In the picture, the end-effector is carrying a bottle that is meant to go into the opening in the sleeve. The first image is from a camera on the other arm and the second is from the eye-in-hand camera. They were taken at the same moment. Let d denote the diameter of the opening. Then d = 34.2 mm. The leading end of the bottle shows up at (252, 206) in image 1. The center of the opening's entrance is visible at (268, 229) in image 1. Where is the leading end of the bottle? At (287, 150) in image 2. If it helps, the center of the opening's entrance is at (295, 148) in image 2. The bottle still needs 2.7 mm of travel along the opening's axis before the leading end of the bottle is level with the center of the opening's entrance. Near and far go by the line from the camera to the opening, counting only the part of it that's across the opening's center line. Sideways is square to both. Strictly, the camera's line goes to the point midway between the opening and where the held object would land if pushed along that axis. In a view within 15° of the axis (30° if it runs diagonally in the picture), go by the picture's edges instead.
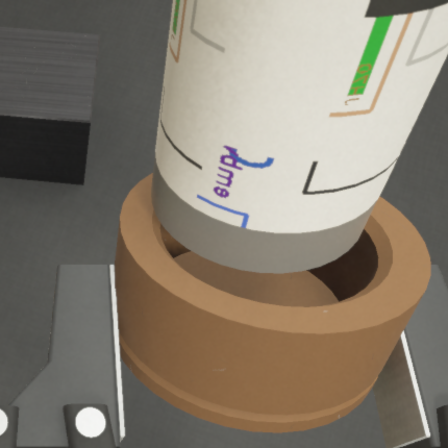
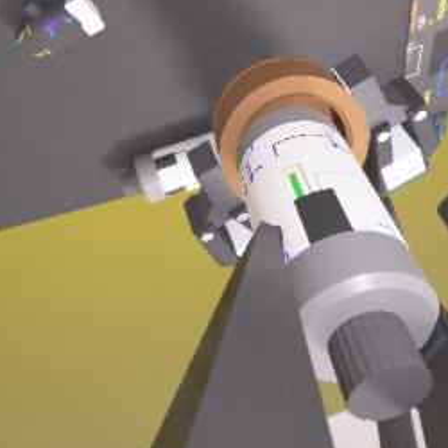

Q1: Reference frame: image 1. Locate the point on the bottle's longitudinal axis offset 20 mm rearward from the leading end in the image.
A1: (283, 98)
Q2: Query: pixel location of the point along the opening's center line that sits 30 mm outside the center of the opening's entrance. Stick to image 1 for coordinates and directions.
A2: (325, 42)
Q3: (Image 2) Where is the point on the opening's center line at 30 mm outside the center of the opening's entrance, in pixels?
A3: (322, 197)
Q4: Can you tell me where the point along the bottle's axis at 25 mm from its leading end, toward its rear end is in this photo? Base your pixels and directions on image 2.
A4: (309, 202)
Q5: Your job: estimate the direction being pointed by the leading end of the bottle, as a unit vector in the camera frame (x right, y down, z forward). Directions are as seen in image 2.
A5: [-0.18, -0.52, 0.84]
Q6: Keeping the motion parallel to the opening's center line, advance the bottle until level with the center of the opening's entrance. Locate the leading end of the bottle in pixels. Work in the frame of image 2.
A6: (285, 146)
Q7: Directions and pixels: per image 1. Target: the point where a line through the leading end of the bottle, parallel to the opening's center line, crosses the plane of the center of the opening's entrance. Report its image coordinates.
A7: (248, 220)
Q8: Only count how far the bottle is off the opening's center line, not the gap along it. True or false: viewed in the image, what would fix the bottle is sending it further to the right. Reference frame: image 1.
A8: True
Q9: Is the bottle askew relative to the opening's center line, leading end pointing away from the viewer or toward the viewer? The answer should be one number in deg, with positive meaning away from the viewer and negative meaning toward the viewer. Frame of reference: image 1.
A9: 9
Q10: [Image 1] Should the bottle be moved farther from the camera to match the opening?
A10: No
